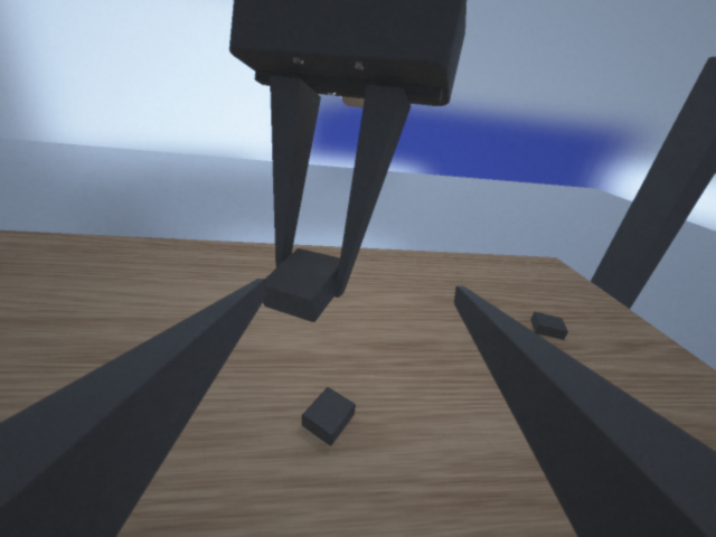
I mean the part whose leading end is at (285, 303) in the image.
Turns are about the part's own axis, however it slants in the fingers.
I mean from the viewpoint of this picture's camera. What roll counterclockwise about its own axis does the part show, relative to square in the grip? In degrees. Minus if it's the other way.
4.5

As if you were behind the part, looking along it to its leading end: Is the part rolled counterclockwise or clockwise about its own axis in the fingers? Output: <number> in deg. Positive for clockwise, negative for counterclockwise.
4.5
